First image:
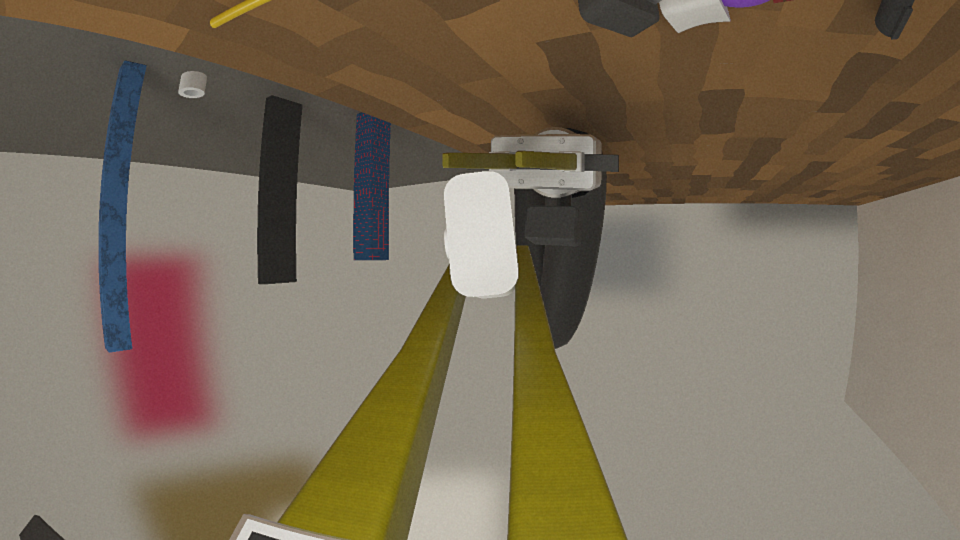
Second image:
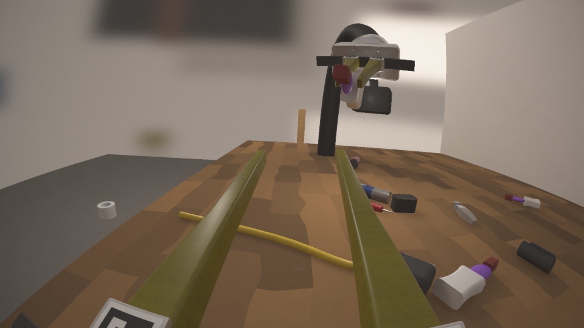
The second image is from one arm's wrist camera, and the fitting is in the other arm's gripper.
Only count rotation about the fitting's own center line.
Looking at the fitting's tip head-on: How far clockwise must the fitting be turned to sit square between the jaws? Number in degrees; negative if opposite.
-6
